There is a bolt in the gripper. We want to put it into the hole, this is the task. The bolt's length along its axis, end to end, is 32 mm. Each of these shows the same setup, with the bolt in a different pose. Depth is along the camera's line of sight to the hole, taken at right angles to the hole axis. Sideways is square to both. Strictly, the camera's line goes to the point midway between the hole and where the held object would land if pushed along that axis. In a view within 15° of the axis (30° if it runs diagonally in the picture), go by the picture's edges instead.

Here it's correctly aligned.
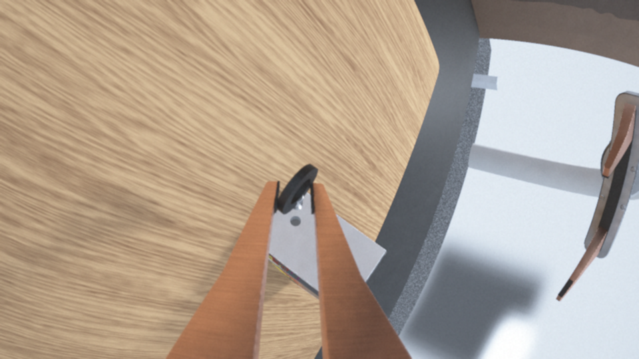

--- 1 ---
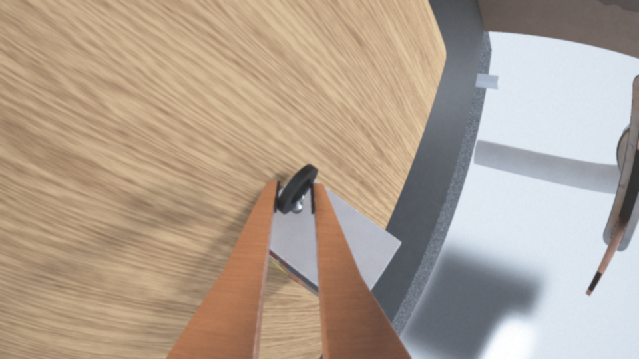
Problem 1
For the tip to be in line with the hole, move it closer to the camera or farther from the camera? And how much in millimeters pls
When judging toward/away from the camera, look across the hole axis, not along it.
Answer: 0 mm

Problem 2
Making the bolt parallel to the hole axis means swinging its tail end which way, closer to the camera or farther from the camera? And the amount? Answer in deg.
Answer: 0.2 degrees farther

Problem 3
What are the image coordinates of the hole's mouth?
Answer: [296, 207]

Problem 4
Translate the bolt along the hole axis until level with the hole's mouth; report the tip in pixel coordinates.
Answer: [296, 208]

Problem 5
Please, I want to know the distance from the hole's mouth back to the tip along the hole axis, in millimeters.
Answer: 5

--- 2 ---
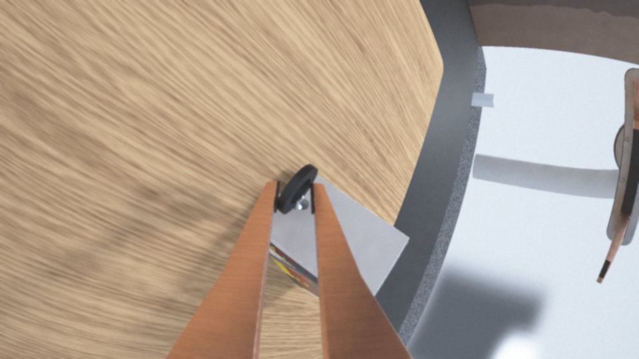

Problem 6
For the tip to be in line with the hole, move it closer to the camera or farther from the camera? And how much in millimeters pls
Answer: 2 mm farther

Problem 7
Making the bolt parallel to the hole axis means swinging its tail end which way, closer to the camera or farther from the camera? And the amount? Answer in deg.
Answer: 5.3 degrees farther

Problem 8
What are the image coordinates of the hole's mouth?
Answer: [302, 204]

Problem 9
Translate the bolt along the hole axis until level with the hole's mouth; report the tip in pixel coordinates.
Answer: [296, 206]

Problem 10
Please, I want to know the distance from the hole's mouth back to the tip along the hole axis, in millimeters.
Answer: 2

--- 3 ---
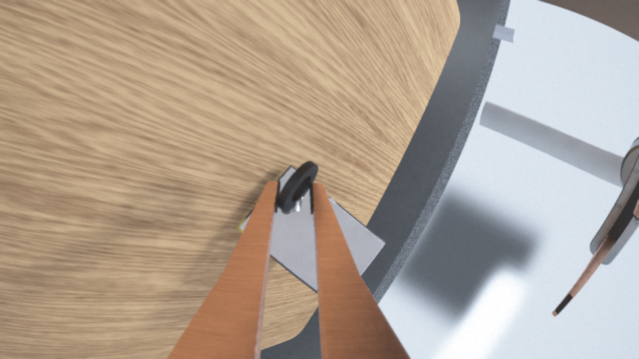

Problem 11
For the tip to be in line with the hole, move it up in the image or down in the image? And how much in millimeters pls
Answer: 0 mm

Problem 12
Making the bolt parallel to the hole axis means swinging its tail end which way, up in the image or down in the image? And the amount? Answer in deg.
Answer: 21.6 degrees down

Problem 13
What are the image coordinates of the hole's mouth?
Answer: [286, 208]

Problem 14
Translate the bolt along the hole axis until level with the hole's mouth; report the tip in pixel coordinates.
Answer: [294, 209]

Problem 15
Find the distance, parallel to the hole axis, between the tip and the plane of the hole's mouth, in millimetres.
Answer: Hard to tell when looking along the axis: probably 7 to 22 mm. A side view would help.

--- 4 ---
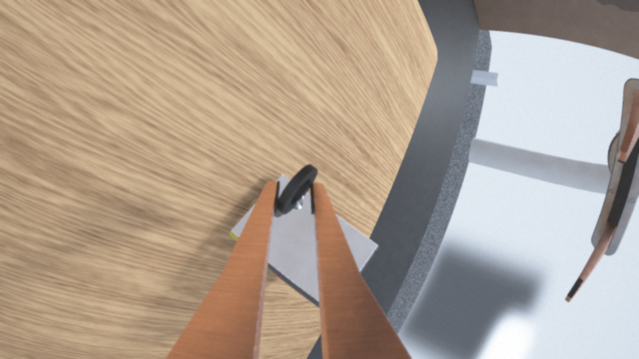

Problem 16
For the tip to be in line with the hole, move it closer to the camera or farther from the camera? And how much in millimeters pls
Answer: 1 mm farther

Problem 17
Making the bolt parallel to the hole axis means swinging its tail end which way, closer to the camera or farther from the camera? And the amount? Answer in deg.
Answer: 0.0 degrees

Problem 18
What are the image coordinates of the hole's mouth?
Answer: [277, 211]

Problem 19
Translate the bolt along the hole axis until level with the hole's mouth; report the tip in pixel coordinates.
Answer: [295, 212]

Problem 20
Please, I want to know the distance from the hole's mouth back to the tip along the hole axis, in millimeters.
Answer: 14

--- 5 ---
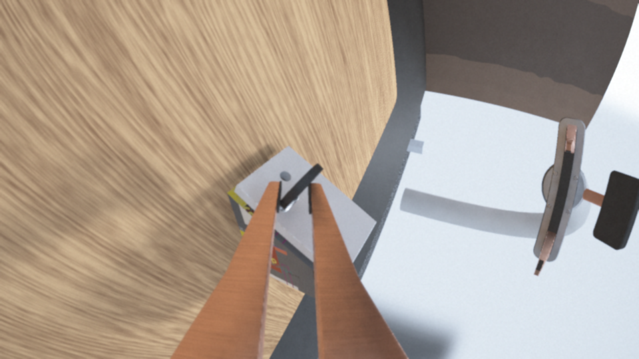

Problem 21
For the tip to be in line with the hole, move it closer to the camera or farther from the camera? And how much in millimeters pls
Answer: 17 mm farther

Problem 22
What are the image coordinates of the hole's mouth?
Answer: [285, 176]

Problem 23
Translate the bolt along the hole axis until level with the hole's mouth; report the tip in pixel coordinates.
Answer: [282, 207]

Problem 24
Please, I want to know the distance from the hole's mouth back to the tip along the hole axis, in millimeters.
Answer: 0

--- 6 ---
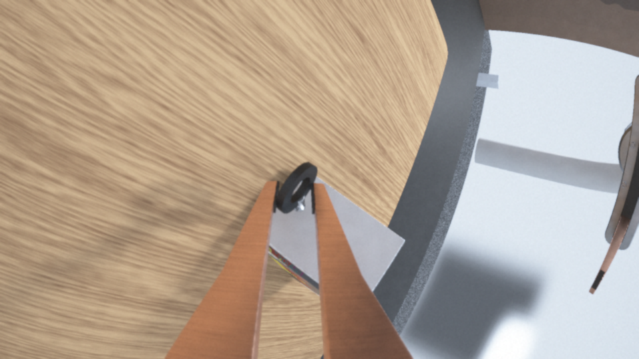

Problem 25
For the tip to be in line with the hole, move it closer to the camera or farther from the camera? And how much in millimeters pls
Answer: 1 mm farther

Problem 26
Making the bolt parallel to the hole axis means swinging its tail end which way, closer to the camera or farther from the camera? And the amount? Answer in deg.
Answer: 3.3 degrees closer

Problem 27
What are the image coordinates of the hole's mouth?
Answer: [299, 205]

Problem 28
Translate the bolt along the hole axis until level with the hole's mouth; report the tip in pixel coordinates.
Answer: [298, 208]

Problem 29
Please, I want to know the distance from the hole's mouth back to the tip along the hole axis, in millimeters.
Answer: 3

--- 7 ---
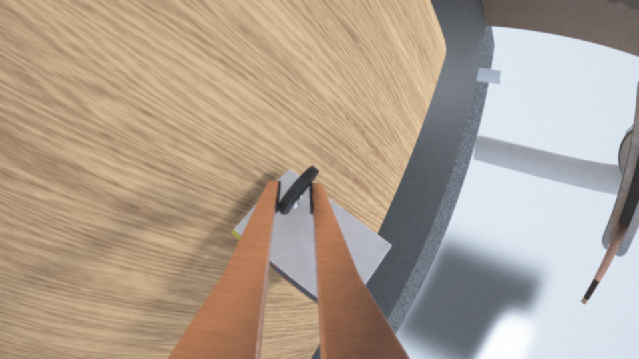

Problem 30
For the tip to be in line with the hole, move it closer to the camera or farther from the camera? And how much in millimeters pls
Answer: 1 mm closer

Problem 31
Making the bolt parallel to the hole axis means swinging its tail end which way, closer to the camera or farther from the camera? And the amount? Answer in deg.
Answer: 0.7 degrees farther

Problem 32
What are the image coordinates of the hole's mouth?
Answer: [284, 208]

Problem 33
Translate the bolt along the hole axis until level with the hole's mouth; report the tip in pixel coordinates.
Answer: [291, 205]

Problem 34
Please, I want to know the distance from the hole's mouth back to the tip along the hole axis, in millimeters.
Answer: 3
